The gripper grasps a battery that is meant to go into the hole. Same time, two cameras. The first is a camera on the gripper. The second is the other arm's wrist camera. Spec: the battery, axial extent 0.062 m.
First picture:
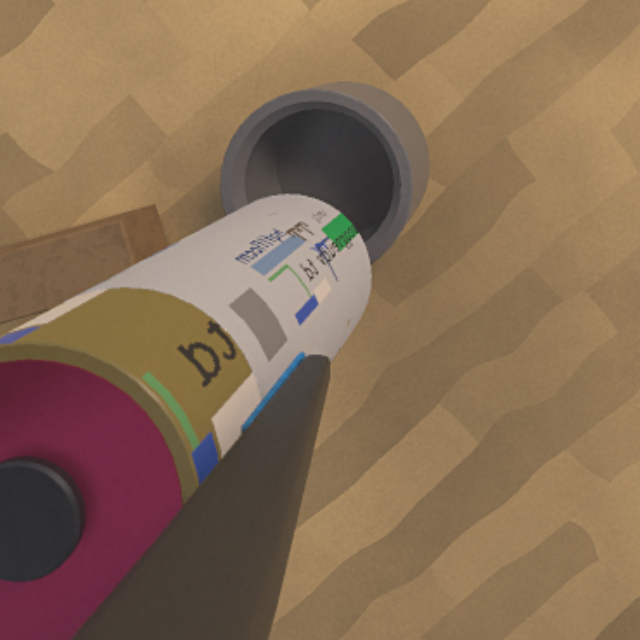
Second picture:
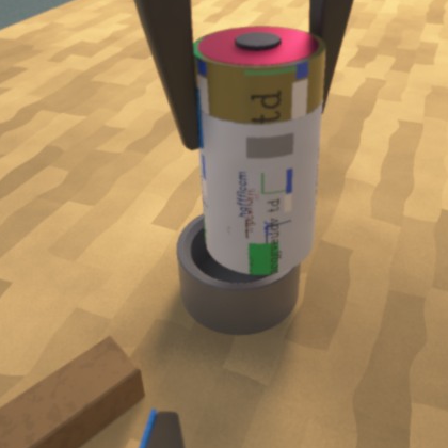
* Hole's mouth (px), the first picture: (315, 185)
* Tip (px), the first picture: (289, 276)
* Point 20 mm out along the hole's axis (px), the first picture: (276, 213)
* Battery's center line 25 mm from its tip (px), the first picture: (223, 336)
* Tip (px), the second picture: (259, 237)
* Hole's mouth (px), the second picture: (239, 242)
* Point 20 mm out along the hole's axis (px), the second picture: (238, 195)
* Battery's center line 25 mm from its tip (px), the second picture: (258, 168)
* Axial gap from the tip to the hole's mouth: 13.8 mm
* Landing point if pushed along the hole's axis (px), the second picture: (258, 270)
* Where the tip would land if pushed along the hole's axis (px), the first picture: (314, 251)
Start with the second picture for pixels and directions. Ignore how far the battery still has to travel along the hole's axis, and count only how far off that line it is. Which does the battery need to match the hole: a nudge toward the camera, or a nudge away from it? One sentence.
It needs a nudge away from the camera.
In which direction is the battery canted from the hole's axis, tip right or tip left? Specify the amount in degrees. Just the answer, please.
1° right
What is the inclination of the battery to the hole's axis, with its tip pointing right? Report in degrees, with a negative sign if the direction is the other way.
1
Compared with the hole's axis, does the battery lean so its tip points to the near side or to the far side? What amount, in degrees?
2° to the near side
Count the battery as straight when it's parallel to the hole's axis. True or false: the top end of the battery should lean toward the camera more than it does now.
True
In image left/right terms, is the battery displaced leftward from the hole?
No
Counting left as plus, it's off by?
-6.6 mm
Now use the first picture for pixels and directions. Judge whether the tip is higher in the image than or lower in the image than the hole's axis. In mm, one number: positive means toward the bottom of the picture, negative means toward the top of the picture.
14.6
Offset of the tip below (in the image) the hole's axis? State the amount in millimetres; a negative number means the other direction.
14.6
